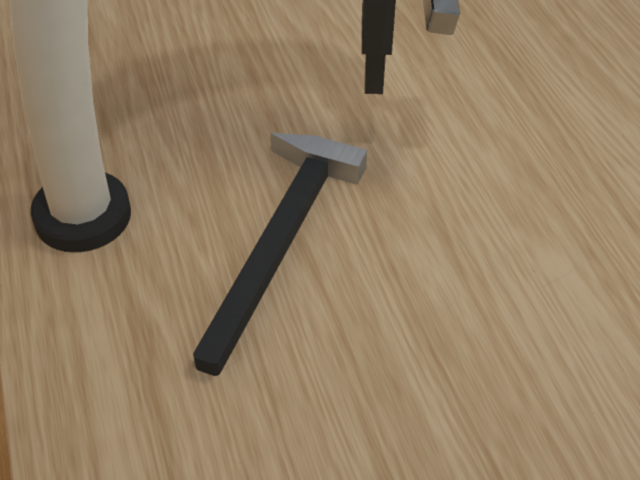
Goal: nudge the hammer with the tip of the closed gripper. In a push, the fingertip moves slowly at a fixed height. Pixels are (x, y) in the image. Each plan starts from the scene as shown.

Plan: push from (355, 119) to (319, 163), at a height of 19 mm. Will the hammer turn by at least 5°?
No

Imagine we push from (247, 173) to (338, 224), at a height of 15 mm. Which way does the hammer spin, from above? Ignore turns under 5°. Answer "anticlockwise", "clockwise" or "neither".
anticlockwise

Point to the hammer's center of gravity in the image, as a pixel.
(317, 170)

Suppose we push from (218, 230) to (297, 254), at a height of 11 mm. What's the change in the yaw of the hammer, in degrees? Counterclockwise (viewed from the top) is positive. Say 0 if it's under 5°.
21

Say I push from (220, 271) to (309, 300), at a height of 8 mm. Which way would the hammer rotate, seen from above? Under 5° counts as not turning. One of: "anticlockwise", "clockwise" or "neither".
anticlockwise

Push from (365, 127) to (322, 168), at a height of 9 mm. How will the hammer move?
It slides along with almost no turn.

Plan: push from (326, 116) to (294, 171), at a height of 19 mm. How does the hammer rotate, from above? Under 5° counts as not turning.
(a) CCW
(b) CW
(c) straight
a

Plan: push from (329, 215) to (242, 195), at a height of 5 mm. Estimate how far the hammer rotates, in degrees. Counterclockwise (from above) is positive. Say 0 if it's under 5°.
-51

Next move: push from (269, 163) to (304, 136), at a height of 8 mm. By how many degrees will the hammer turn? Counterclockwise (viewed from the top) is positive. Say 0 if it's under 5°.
-35

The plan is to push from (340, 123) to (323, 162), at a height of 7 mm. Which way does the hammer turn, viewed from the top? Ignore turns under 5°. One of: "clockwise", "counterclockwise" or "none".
none
